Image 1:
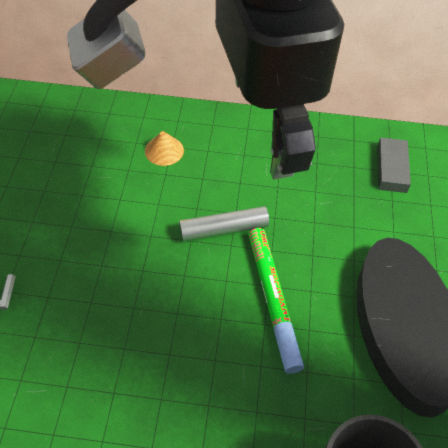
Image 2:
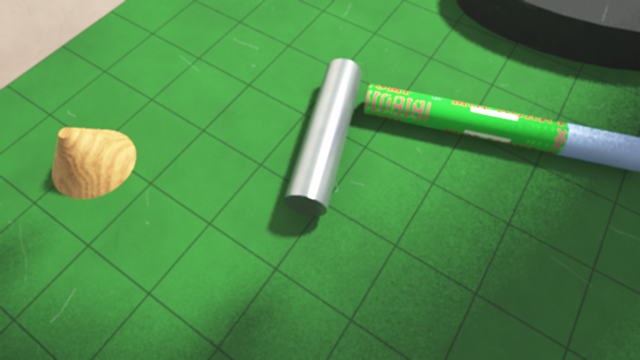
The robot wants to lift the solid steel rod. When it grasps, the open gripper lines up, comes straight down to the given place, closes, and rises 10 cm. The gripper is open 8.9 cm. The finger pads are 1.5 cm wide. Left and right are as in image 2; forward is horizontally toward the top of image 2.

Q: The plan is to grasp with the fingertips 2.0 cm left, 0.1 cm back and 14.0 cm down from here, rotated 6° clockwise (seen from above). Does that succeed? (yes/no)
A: no
